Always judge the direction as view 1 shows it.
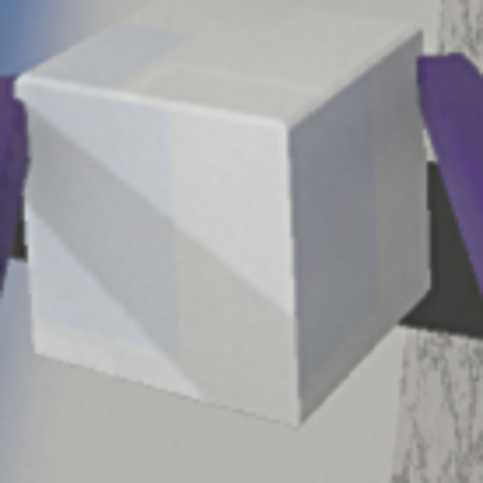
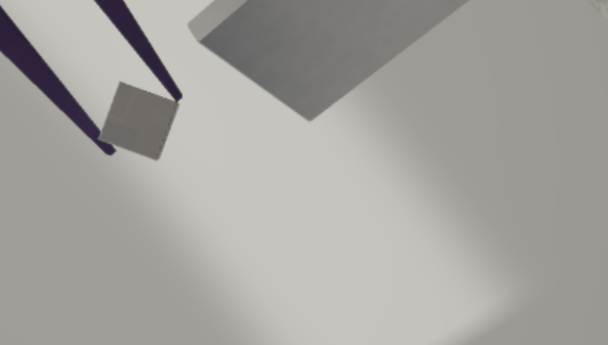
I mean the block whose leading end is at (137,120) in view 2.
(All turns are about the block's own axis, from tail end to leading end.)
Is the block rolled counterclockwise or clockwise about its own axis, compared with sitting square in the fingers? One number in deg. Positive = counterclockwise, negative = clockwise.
-30.8

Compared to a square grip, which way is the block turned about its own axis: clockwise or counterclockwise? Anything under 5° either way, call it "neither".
clockwise
